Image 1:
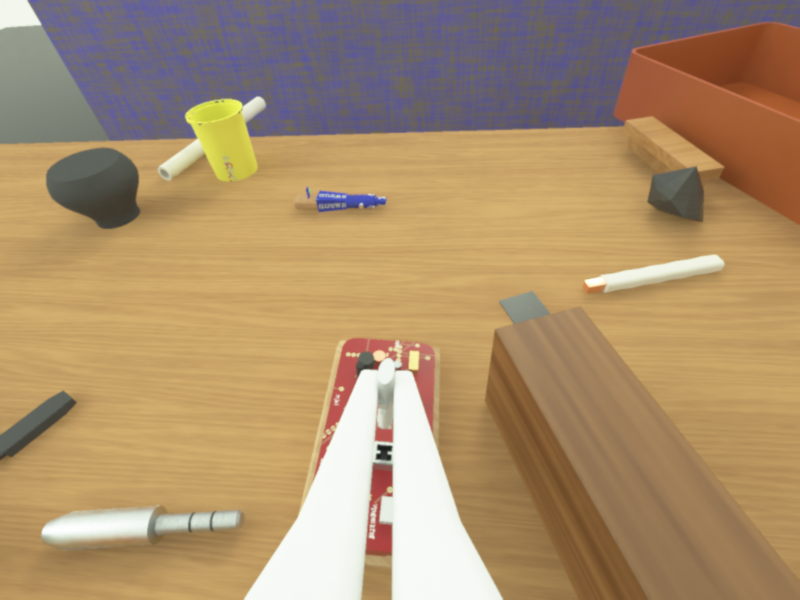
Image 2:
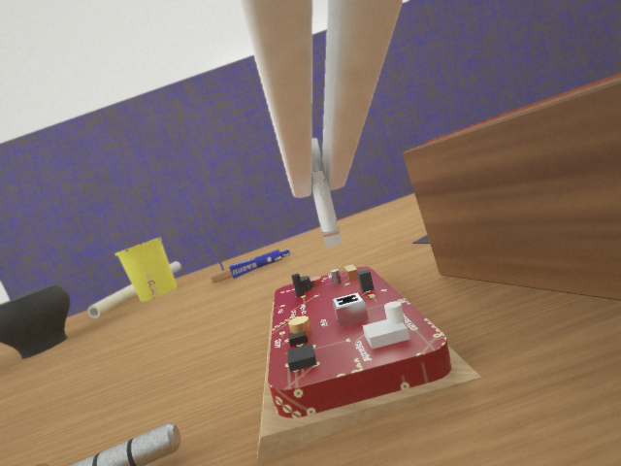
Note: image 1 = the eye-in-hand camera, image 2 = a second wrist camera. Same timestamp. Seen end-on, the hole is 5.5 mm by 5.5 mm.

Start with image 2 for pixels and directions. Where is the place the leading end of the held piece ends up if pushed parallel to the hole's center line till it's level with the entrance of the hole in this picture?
[345, 296]
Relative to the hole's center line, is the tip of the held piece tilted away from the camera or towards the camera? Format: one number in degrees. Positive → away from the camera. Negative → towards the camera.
0
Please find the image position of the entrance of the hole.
[347, 299]
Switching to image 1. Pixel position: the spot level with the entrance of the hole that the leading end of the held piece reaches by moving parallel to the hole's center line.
[385, 443]
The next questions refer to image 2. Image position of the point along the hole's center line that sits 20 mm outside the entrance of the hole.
[331, 233]
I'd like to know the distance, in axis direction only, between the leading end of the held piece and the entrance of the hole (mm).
16.3 mm
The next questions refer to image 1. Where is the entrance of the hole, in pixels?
[384, 452]
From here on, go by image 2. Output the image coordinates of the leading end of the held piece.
[333, 244]
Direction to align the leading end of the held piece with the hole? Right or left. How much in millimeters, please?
Right, 0.2 mm
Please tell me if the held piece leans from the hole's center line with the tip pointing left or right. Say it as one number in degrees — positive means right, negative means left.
0
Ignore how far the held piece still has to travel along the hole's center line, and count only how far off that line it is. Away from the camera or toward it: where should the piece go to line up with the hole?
Toward it
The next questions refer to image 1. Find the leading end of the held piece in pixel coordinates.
[385, 421]
